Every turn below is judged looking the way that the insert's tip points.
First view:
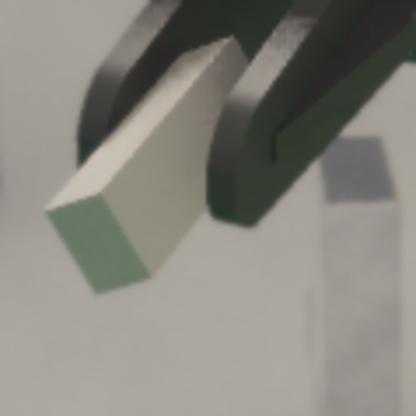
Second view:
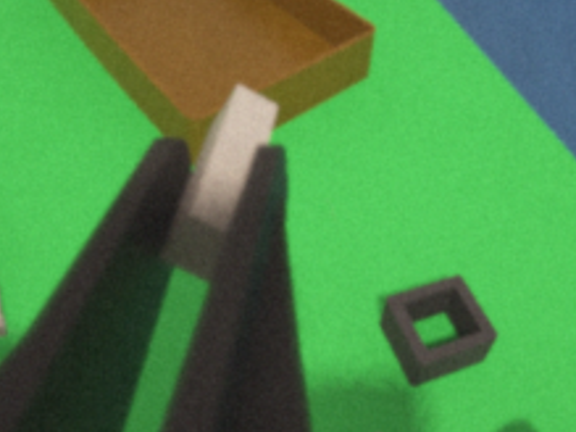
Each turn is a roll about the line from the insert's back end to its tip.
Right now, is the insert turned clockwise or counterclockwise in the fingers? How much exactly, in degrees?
clockwise, 31.6°
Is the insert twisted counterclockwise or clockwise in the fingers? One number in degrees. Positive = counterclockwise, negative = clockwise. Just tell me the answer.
-31.6
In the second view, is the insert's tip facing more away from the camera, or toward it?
away
